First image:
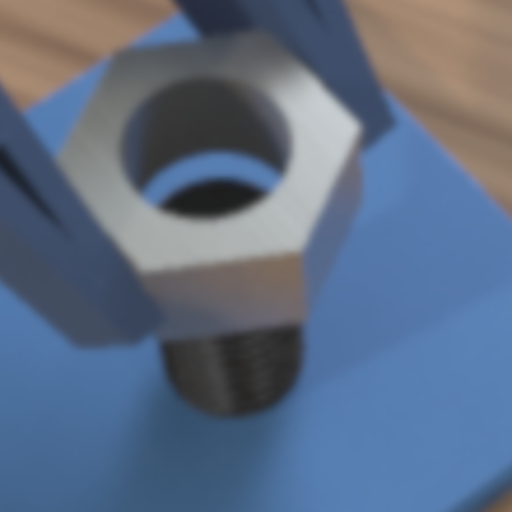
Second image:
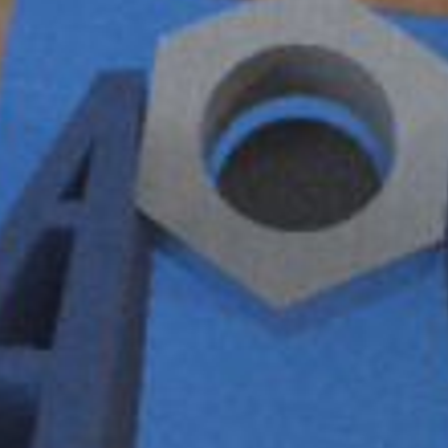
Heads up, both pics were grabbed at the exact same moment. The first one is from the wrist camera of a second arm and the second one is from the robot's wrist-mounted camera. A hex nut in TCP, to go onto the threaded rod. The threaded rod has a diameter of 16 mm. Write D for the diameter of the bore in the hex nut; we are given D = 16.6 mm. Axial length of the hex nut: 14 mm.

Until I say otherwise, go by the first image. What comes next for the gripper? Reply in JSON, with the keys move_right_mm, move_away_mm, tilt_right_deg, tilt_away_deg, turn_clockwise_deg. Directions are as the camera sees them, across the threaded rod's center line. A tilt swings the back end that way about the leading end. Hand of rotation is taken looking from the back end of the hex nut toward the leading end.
{"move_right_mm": 0.0, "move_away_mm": 0.0, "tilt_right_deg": 0, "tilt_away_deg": 0, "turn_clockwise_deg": 0}

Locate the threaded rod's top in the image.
[218, 238]

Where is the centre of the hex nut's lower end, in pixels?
[216, 223]

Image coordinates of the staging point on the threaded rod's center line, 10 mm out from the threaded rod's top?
[210, 184]

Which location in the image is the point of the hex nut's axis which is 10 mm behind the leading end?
[209, 167]

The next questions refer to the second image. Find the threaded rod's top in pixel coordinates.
[298, 192]

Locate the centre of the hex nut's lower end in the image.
[298, 182]

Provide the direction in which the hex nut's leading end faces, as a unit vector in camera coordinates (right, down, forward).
[0.01, 0.40, 0.91]

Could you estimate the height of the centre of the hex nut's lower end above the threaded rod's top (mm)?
2.9 mm

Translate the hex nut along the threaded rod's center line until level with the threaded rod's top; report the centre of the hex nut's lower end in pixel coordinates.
[298, 191]

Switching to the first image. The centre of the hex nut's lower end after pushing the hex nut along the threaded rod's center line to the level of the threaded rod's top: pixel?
[218, 238]

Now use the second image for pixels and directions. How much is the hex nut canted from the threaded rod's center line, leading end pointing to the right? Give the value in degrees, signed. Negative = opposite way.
0
